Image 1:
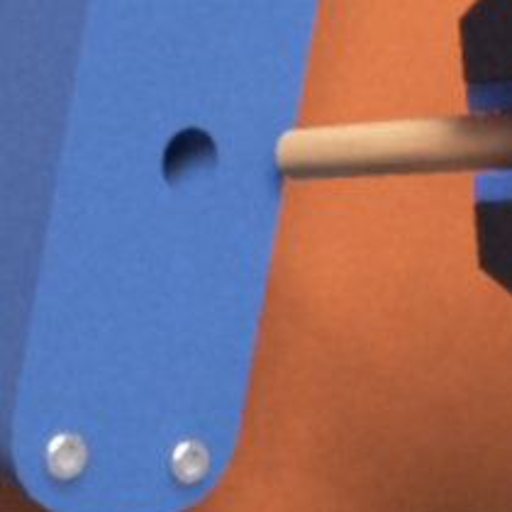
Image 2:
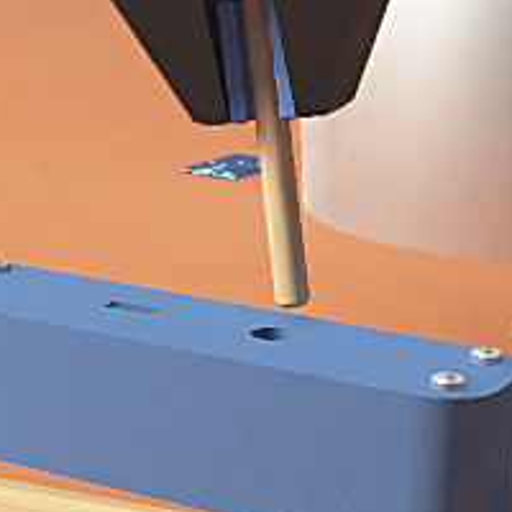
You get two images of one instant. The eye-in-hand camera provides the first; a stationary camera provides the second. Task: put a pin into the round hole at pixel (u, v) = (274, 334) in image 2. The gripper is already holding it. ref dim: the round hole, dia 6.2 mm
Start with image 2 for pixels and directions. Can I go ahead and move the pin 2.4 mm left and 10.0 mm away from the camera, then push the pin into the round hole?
No. That move goes the wrong way. Tilt the pin's rear end 9 degrees right and 4 degrees toward the camera, pivoting on its tip. Shift the pin 2.4 mm left and 10.0 mm toward the camera. Then guide it straight in.
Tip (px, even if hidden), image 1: (291, 155)
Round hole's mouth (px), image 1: (190, 161)
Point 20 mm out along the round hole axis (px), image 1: (339, 195)
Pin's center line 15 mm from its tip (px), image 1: (409, 147)
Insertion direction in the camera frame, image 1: [-0.49, -0.10, 0.87]
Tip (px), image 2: (293, 305)
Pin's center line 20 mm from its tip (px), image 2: (276, 158)
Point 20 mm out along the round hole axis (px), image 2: (281, 183)
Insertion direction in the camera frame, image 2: [-0.04, 0.99, 0.16]
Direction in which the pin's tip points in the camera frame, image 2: [0.12, 0.99, 0.07]
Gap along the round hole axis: 1.4 mm
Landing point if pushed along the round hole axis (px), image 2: (293, 315)
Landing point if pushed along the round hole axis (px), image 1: (281, 153)
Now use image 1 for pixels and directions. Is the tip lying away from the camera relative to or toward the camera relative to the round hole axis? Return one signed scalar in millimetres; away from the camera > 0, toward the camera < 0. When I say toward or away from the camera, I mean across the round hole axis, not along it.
10.0
